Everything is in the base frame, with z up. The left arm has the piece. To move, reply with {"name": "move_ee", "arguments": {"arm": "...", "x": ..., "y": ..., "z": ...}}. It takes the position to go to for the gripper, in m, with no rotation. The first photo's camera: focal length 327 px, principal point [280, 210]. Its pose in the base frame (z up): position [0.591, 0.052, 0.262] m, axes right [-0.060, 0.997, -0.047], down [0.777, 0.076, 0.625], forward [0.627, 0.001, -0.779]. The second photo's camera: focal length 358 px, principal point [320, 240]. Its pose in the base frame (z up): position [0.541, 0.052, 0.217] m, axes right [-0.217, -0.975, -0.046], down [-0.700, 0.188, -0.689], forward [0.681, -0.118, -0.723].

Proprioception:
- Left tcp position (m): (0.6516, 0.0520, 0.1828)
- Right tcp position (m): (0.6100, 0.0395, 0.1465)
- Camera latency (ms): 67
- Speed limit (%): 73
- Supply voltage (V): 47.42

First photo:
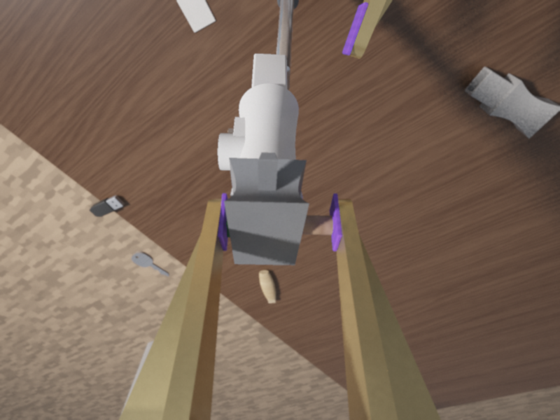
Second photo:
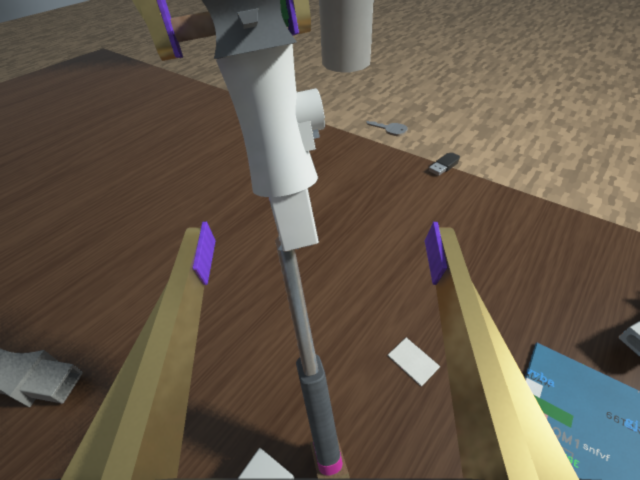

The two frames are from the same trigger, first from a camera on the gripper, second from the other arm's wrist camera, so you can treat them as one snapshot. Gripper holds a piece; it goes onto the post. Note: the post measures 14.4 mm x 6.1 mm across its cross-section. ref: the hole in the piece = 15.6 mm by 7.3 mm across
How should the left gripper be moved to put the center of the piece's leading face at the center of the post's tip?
{"name": "move_ee", "arguments": {"arm": "left", "x": 0.6539, "y": 0.0572, "z": 0.1795}}
